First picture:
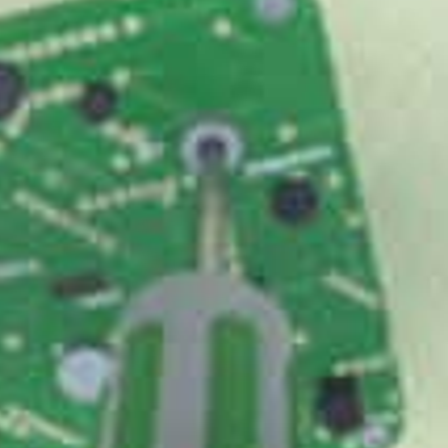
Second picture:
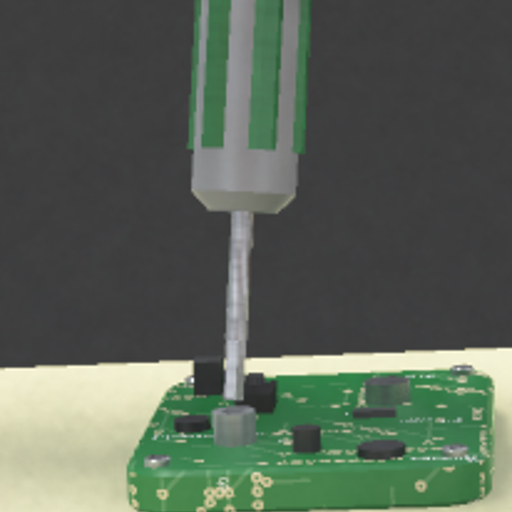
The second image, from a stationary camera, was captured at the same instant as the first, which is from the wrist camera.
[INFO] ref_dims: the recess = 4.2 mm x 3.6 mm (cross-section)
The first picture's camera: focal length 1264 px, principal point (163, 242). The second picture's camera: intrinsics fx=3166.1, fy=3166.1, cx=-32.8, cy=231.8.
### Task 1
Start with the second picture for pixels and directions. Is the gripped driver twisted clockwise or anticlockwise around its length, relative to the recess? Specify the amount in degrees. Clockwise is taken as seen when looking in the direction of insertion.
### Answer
Unclear from this view: probably between 19° clockwise and 16° anticlockwise. A closer look or another angle would help.
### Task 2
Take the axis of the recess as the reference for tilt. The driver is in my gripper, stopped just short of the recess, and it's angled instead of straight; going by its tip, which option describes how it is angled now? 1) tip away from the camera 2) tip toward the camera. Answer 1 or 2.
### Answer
2
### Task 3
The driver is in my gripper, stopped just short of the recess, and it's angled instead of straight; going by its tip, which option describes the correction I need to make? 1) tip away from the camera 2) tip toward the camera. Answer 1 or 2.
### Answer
1
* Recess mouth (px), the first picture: (211, 150)
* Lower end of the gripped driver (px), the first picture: (213, 159)
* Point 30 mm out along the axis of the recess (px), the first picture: (216, 248)
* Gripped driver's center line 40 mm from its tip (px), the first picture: (201, 378)
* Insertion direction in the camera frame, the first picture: [0.02, -0.40, 0.92]
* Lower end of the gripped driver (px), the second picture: (232, 400)
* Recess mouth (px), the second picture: (233, 410)
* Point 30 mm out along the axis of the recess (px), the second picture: (222, 231)
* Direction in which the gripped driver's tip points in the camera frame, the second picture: [-0.05, 1.00, -0.02]
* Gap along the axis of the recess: 0.2 cm
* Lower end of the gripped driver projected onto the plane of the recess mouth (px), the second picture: (233, 409)
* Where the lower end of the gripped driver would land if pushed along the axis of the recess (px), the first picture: (213, 155)
